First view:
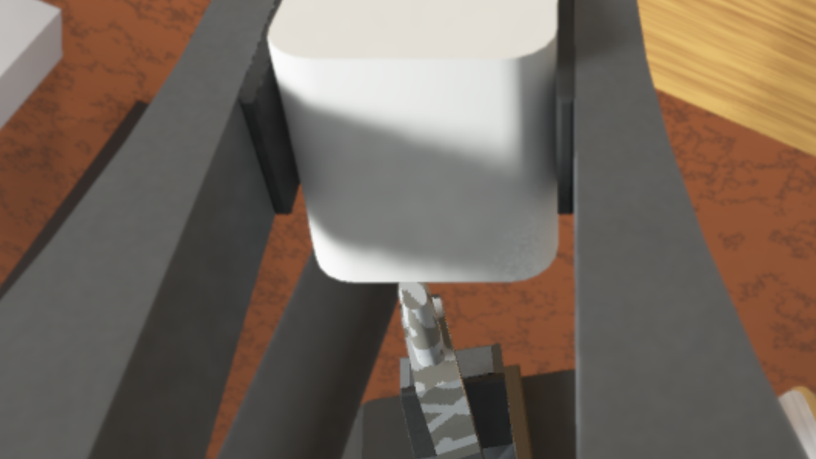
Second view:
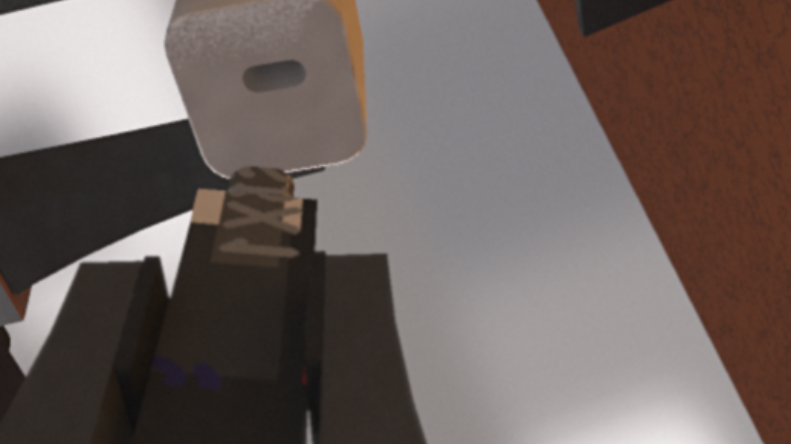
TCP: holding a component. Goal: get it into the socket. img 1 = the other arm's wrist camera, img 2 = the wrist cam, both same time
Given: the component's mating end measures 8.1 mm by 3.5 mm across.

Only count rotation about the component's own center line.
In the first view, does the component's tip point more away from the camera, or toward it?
toward

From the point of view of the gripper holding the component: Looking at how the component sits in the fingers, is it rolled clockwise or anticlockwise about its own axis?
clockwise

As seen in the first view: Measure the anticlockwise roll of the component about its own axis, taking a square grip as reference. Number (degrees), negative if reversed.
7.8

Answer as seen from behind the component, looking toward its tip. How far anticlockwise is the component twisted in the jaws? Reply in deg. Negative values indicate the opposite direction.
-7.8
